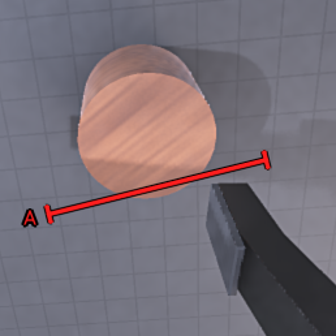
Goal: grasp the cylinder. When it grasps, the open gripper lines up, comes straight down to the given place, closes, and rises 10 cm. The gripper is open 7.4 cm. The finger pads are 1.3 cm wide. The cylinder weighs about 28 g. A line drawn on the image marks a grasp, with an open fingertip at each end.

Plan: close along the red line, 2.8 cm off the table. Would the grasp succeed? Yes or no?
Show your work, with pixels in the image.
Open fingertips: (48, 214) and (266, 159)
Way in: clear.
The fingers overlap it by 0.6 cm from their tips.
They only catch its edge, so the first finger pushes it aside.
Answer: No
